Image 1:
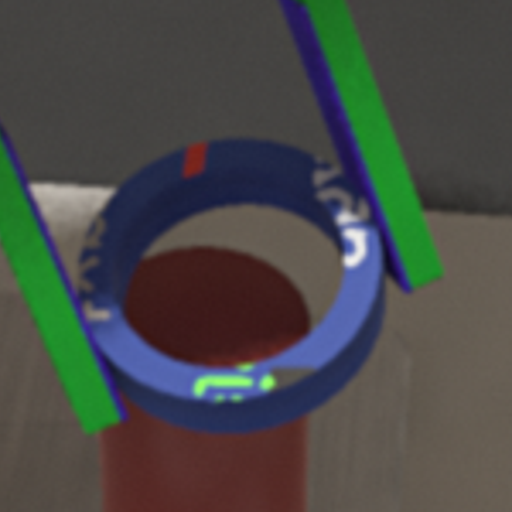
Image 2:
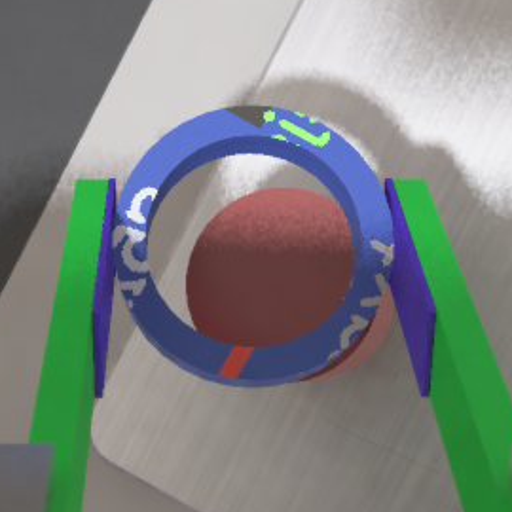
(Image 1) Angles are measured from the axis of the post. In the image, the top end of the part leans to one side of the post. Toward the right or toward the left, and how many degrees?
Toward the left, 7°
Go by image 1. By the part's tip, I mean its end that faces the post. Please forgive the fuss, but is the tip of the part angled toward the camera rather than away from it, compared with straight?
No
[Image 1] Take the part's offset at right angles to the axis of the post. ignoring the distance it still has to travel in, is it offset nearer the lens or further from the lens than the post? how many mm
nearer the lens, 2.0 mm
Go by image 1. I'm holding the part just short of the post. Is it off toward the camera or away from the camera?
It's off toward the camera.
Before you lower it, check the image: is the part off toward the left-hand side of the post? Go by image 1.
No
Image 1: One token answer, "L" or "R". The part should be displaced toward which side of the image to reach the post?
L
